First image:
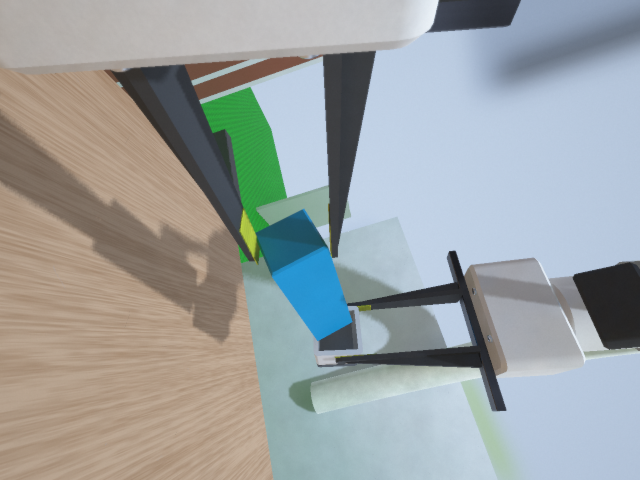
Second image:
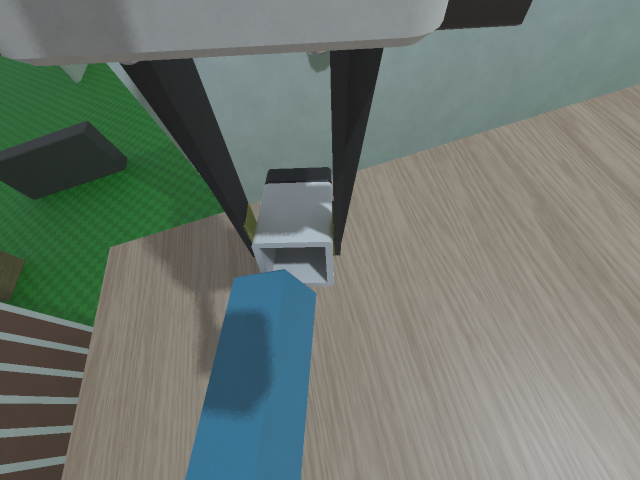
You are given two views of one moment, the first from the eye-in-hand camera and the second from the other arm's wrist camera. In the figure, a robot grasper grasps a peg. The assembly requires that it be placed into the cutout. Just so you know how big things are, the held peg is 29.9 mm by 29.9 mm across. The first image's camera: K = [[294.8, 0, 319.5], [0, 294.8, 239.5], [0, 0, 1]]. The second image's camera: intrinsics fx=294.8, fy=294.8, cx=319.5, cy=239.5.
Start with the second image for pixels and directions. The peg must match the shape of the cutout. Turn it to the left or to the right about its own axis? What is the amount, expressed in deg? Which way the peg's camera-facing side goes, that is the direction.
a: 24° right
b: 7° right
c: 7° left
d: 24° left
a
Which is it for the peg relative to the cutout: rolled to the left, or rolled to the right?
Left
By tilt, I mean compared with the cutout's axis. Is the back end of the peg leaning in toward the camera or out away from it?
away
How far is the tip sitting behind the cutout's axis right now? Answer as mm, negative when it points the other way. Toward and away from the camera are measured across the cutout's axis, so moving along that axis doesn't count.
9.2
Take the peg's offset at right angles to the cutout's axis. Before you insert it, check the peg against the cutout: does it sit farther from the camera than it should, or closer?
Farther
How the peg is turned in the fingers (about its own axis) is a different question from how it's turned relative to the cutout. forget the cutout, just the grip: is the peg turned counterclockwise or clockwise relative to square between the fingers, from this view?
counterclockwise
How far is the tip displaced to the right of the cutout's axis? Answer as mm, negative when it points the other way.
-8.6
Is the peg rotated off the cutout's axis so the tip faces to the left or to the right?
Right
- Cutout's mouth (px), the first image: [336, 329]
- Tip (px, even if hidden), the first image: [326, 315]
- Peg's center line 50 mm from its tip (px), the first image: [312, 287]
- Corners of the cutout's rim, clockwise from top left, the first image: [317, 311], [354, 310], [358, 349], [318, 351]
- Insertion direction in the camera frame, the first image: [0.03, 0.52, 0.85]
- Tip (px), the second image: [276, 284]
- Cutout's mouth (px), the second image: [295, 266]
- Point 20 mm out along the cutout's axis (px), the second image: [292, 302]
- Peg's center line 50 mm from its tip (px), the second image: [259, 395]
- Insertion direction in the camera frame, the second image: [0.01, -0.76, 0.65]
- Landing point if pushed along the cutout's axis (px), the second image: [277, 275]
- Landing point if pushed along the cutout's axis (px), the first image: [326, 317]
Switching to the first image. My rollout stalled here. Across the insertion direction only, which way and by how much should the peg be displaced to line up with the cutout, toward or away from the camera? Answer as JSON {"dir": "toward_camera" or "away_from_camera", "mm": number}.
{"dir": "toward_camera", "mm": 9.8}
